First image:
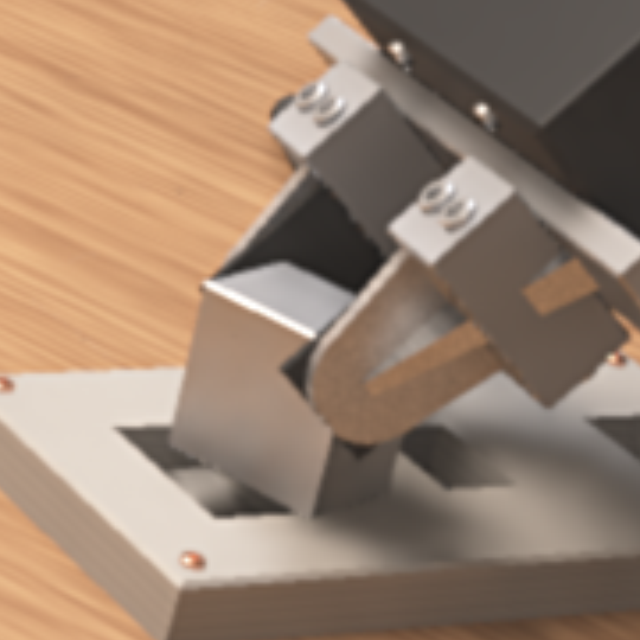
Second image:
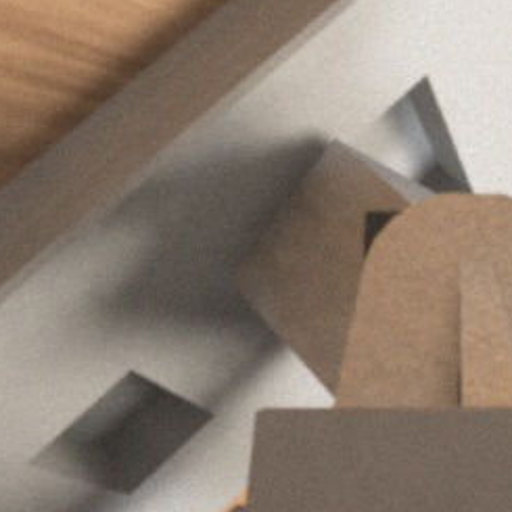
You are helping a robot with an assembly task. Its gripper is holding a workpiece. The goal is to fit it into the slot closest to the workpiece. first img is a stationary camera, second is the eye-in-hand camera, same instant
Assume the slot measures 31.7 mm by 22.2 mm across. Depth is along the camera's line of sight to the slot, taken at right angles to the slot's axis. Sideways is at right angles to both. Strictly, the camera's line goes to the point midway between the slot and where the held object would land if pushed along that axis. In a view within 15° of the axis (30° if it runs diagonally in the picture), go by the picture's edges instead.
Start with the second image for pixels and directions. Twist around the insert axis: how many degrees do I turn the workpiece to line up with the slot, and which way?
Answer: 18°, clockwise
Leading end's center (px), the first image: [276, 469]
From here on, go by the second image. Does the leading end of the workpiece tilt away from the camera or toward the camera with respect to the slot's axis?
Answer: Toward
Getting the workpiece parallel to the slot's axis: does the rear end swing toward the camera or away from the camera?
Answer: Toward
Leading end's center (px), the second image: [346, 232]
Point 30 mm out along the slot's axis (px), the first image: [265, 302]
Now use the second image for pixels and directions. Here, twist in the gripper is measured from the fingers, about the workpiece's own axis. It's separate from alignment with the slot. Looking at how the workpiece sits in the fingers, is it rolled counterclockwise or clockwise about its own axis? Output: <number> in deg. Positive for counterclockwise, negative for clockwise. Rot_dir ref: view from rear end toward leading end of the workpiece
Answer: 32
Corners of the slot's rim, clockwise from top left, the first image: [112, 427], [222, 421], [327, 512], [214, 519]
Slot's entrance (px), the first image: [218, 469]
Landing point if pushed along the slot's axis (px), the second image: [339, 225]
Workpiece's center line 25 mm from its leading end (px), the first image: [311, 329]
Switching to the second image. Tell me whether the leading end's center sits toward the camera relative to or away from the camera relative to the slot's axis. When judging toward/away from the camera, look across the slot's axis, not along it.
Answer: Toward
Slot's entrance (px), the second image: [395, 194]
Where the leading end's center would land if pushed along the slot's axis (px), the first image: [274, 477]
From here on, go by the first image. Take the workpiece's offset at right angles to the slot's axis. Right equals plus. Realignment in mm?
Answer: -9 mm
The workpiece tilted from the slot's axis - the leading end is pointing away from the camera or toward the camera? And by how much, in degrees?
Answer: 0°
